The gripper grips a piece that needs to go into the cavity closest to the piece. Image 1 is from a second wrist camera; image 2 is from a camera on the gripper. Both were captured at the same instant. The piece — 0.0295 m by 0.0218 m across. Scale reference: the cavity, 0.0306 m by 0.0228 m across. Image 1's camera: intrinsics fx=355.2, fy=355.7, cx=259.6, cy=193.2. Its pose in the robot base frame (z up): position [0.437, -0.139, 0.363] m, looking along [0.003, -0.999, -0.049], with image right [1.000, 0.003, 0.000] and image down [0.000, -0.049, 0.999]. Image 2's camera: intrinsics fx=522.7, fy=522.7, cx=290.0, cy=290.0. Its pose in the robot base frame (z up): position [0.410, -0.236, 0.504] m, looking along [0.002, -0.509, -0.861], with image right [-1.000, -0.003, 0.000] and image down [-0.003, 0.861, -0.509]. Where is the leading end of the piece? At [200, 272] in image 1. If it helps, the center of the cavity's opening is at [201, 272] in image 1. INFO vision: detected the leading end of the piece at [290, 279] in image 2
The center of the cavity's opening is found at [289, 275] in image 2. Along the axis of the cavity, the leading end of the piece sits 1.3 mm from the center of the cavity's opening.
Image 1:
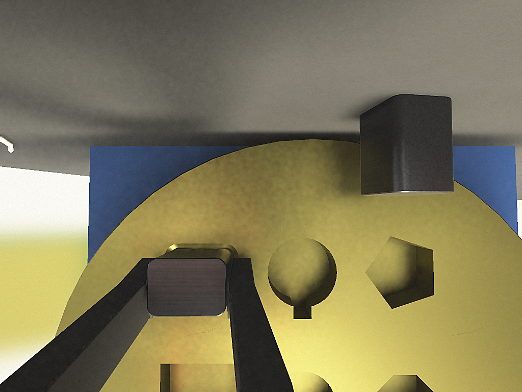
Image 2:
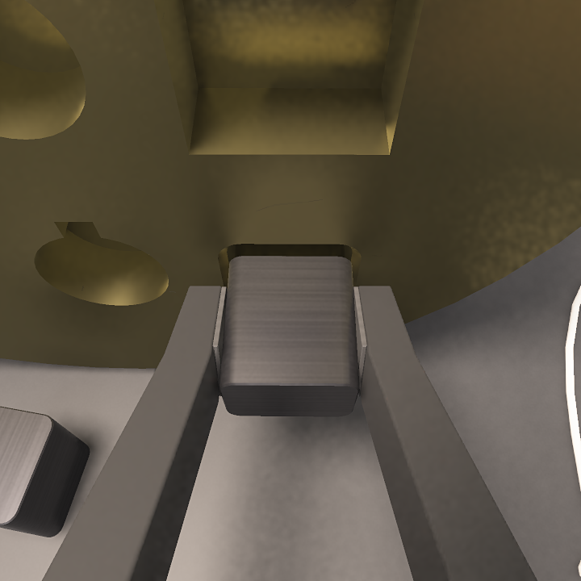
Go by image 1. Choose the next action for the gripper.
It's lined up and straight, so push it straight in.
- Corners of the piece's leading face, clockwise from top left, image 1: [168, 249], [232, 248], [232, 296], [168, 296]
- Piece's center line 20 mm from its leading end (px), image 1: [192, 281]
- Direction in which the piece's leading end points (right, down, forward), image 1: [-0.01, 0.05, 1.00]
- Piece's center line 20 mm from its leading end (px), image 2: [289, 352]
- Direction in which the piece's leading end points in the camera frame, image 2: [0.01, -0.86, 0.51]
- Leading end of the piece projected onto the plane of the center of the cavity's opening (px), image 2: [290, 275]
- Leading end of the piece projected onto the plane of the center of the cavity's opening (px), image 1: [200, 272]
